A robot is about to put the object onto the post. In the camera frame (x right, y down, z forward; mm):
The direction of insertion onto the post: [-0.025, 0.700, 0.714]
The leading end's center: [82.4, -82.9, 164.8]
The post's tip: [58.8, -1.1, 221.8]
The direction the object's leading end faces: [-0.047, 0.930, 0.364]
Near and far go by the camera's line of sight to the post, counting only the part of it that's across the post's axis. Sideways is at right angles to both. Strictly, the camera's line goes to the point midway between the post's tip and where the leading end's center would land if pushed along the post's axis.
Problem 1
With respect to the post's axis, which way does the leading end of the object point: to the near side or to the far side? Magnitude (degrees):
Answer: Near side, 23°

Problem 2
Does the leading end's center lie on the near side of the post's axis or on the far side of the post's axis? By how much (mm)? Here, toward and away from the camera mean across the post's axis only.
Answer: Far side, 25 mm

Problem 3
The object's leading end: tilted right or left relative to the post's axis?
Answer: Right

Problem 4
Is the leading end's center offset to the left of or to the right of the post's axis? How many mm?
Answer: Right, 12 mm
